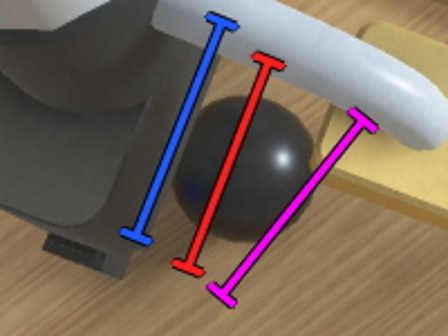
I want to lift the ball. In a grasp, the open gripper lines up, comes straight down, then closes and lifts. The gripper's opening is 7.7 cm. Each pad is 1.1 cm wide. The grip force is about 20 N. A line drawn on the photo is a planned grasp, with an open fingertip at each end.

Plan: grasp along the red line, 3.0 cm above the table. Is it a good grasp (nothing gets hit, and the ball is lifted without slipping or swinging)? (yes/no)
yes
